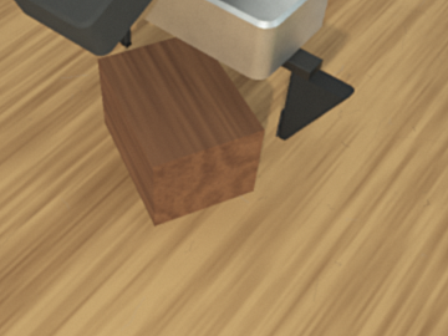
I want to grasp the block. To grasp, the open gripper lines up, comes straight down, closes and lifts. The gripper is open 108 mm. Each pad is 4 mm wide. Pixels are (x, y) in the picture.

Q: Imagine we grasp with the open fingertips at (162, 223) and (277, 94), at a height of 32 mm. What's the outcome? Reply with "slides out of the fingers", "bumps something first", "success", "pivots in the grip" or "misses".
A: slides out of the fingers
